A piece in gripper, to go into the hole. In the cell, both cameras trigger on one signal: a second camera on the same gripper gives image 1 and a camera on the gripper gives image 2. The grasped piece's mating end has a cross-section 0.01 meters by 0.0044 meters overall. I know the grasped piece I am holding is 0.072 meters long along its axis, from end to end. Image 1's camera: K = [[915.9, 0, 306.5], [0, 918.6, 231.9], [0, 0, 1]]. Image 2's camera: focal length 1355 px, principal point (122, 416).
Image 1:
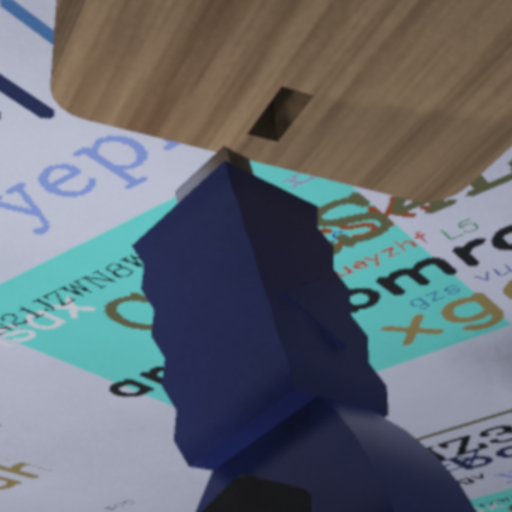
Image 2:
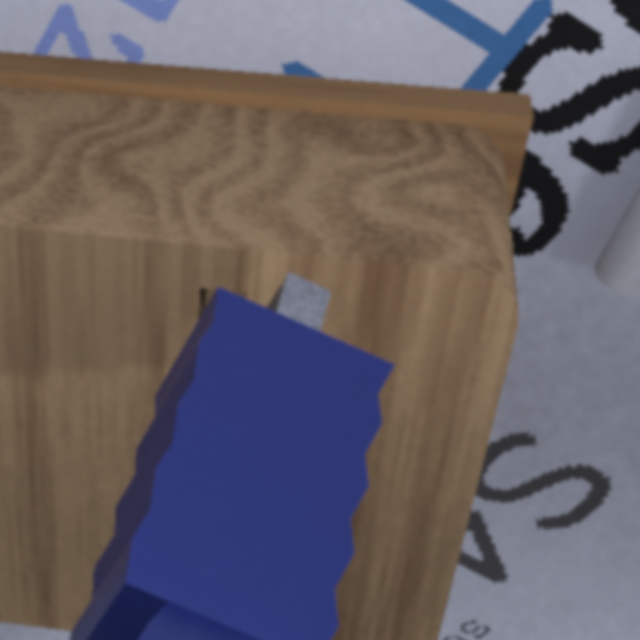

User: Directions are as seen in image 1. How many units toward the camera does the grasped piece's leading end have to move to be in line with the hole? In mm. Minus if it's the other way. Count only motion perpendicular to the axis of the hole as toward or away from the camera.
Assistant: 3.7
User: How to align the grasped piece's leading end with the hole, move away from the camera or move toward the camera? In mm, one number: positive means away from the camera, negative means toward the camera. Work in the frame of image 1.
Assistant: -3.7
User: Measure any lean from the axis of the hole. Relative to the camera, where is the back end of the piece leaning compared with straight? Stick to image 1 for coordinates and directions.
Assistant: Toward the camera
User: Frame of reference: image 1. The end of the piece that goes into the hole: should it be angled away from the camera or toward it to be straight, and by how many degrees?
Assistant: Toward the camera, 5°
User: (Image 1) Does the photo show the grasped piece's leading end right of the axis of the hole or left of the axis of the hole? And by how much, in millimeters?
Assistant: Left, 9.6 mm
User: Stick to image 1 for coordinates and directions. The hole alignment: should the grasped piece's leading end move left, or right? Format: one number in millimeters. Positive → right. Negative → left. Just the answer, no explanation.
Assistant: 9.6
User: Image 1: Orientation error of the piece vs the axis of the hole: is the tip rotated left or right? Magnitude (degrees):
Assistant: Left, 11 degrees
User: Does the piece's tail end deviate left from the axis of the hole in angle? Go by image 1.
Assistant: No
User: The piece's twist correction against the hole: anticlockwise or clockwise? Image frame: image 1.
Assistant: The twist correction is anticlockwise.
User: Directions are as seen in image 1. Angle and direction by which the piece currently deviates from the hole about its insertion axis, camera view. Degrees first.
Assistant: 19° clockwise
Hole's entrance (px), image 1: (279, 115)
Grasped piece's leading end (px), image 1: (211, 173)
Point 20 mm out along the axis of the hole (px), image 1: (293, 243)
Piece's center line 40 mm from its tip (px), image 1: (292, 447)
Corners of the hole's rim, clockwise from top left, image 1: (281, 86), (313, 95), (277, 142), (246, 134)
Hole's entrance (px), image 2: (220, 330)
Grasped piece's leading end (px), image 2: (289, 311)
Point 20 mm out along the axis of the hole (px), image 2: (197, 463)
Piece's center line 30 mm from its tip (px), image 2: (214, 569)
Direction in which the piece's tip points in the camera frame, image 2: [0.28, -0.75, 0.60]
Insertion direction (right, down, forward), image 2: [0.16, -0.66, 0.74]
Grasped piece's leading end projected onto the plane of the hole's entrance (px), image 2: (293, 275)
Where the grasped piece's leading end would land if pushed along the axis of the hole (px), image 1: (209, 138)
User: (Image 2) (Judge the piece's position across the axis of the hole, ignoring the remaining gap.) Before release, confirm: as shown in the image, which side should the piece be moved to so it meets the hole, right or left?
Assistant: Left
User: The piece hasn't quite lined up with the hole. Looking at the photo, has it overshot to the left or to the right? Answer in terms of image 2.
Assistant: It has overshot to the right.
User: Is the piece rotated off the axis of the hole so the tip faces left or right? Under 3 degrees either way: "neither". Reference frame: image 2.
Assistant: Right
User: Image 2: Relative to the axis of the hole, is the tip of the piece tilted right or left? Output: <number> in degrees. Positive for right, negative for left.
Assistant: 7
